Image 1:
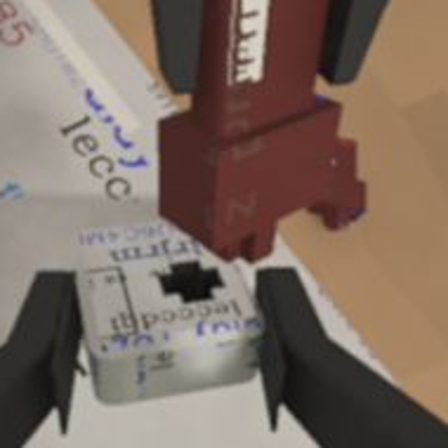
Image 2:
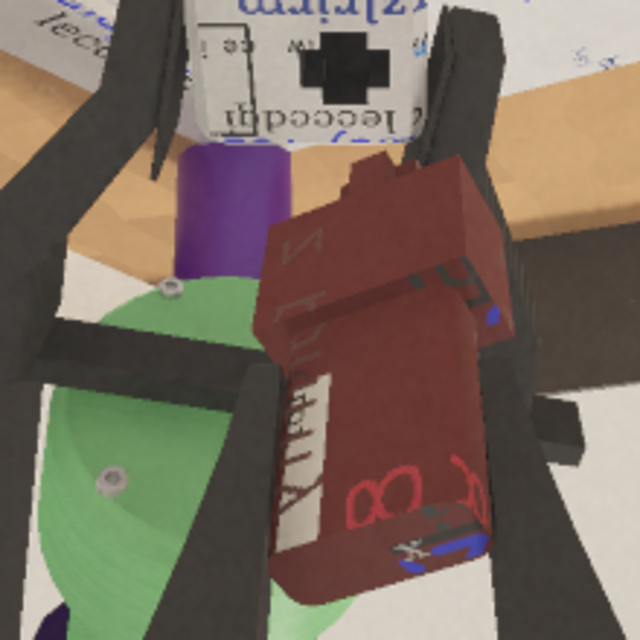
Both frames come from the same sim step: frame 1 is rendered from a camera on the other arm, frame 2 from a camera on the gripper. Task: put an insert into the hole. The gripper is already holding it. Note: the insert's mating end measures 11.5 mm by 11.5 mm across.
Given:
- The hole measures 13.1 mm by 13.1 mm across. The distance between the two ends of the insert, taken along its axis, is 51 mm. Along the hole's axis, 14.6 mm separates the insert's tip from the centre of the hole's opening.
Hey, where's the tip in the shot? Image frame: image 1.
(239, 246)
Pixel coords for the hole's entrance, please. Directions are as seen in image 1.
(191, 281)
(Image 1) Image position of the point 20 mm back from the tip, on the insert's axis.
(249, 145)
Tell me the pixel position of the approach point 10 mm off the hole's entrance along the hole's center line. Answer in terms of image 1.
(192, 242)
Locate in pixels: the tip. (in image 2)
(386, 184)
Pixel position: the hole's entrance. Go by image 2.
(344, 69)
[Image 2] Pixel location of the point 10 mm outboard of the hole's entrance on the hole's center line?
(340, 112)
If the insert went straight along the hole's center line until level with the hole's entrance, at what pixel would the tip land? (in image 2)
(388, 117)
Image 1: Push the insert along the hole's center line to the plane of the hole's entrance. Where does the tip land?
(233, 305)
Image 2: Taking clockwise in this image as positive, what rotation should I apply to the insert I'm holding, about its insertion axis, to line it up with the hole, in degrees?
+26°
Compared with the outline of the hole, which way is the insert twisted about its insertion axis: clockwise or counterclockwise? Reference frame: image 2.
It's twisted counterclockwise.
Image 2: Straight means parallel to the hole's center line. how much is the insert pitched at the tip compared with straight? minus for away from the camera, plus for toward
-2°
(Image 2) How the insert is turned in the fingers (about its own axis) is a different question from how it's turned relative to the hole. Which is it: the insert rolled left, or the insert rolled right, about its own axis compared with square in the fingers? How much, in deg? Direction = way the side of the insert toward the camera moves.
25° left
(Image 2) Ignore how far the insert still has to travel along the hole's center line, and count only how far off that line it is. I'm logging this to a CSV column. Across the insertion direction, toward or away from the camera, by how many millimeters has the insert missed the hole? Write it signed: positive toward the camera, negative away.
-8.5
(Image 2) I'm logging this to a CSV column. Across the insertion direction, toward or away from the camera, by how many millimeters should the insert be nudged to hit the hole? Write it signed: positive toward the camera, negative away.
8.5
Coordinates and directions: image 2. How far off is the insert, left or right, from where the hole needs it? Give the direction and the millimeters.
6.8 mm right
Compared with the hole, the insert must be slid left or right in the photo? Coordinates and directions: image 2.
Left
